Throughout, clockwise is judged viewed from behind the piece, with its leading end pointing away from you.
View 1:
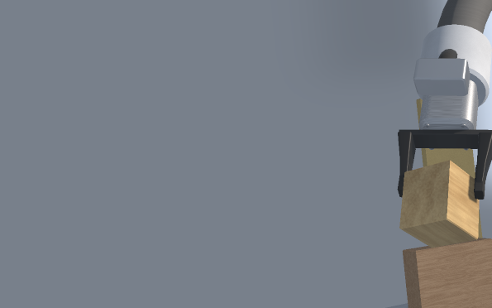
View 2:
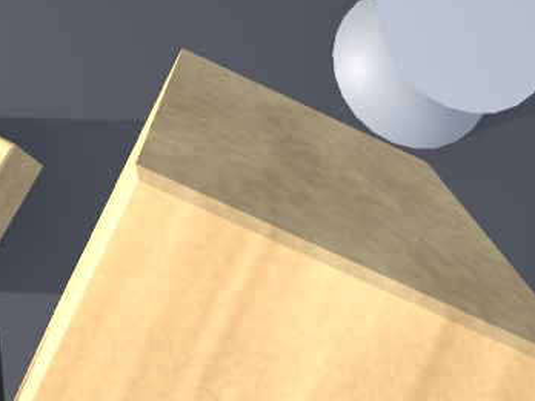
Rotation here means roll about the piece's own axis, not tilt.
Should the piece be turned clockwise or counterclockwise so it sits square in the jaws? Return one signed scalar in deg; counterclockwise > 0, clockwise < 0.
27

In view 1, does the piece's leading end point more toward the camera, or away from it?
toward
